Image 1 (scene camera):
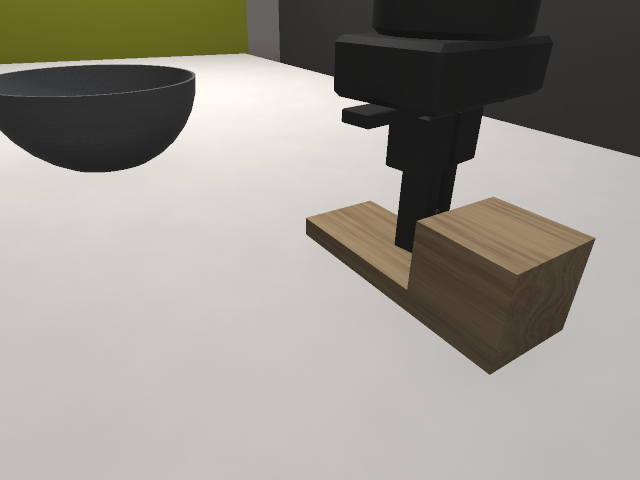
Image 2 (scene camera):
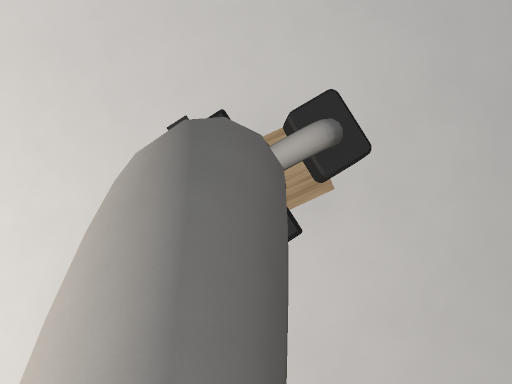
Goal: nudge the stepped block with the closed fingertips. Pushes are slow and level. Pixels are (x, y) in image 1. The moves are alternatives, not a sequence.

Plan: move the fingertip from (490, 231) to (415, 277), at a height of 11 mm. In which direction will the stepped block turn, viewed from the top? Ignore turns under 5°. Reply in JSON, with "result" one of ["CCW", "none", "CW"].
{"result": "CCW"}

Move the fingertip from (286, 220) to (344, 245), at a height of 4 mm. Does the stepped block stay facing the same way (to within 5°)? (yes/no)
yes
